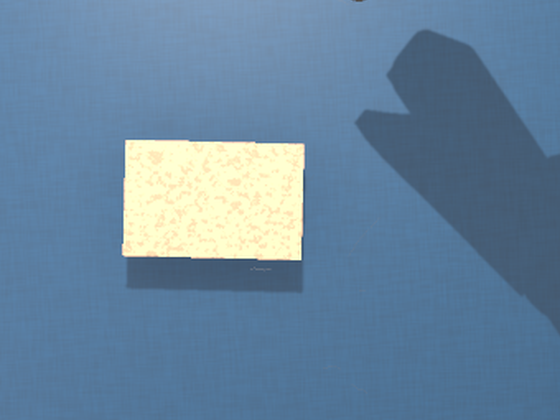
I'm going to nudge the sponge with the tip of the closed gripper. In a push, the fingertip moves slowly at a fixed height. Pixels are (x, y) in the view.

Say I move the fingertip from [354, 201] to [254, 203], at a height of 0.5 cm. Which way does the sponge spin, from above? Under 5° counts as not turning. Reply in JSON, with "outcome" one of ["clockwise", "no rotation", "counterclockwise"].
{"outcome": "no rotation"}
